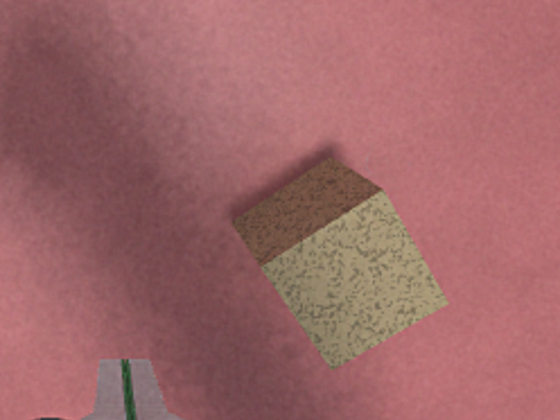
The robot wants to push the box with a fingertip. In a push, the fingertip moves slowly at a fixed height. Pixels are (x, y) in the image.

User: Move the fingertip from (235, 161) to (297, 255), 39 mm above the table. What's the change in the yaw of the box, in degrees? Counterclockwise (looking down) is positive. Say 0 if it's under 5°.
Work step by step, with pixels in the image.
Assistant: In the image, it goes mostly down.
The center of mass is at (331, 259). Projected to the push's height, it's at (340, 269).
The push's line passes left of the center of mass.
Pushing down, left of the center of mass, turns it counterclockwise.
Answer: 18
